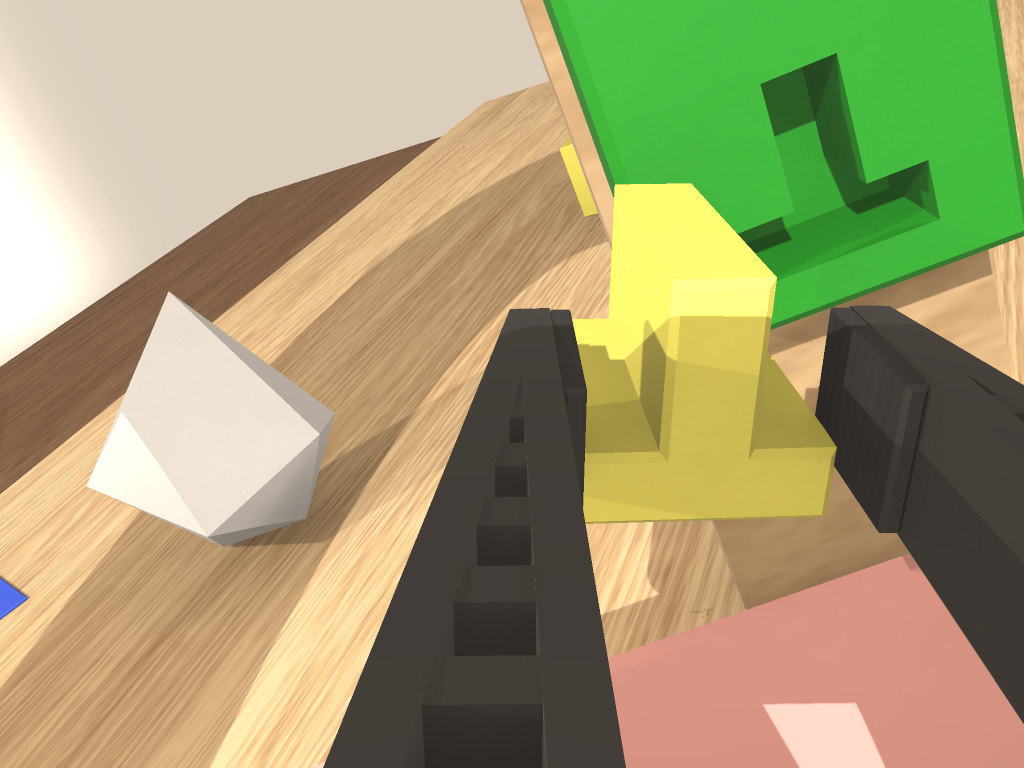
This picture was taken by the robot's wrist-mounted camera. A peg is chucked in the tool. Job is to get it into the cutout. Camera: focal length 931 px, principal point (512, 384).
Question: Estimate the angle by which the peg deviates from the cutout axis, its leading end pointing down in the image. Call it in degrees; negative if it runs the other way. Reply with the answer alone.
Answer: 0
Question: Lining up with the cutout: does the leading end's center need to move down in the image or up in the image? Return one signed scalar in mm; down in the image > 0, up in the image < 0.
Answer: -14.2
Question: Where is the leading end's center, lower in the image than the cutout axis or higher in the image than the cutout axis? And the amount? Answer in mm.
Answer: lower, 14.2 mm
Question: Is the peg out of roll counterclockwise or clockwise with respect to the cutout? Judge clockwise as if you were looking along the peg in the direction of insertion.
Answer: clockwise
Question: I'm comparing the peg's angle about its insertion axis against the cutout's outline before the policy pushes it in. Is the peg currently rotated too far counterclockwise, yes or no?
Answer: No.
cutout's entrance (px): (822, 166)
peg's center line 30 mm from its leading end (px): (693, 373)
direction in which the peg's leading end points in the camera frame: [-0.05, -0.44, 0.90]
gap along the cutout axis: 7.0 mm
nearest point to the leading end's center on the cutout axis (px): (840, 178)
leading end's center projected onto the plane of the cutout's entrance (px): (637, 265)
